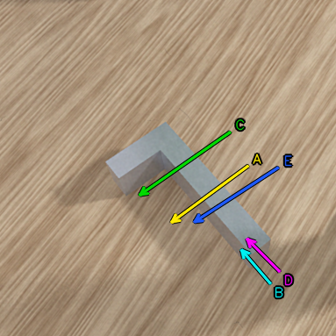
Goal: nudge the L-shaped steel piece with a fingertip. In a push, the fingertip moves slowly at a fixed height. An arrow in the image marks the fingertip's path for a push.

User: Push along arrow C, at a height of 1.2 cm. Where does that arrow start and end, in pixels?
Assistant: From [229, 132] to [140, 194]

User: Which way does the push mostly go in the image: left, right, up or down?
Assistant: left

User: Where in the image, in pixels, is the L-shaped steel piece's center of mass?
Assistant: [189, 186]

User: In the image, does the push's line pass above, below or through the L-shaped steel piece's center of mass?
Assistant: Above it

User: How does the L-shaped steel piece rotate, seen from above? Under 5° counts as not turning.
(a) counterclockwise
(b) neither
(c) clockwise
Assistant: a
